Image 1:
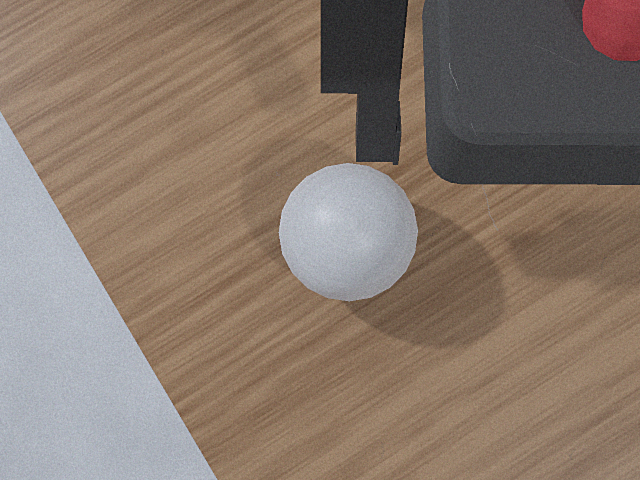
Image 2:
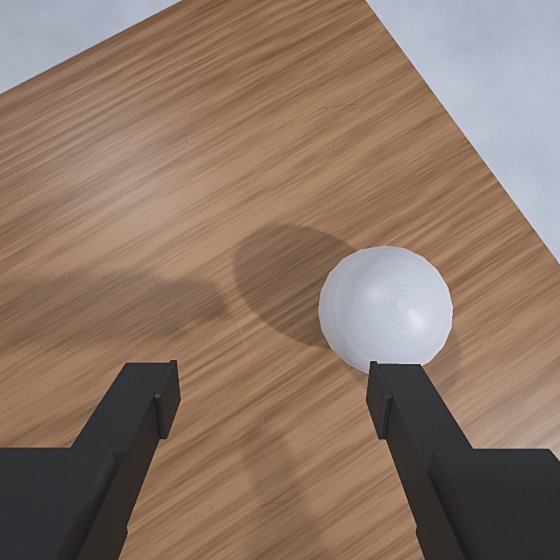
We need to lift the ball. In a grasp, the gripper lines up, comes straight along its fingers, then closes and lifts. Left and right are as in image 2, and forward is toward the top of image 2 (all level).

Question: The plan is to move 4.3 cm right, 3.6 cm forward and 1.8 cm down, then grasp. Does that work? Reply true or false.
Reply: false

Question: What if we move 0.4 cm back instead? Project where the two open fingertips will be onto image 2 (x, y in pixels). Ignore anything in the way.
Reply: (178, 394) and (368, 394)

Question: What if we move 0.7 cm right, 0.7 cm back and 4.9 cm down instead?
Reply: (226, 382) and (355, 383)

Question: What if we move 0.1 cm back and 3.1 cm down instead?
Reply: (200, 373) and (346, 374)

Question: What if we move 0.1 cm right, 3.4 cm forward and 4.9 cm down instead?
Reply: (214, 283) and (339, 284)

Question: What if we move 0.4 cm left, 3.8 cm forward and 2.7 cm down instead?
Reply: (192, 263) and (335, 265)

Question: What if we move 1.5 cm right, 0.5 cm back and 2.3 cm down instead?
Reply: (238, 386) and (393, 387)
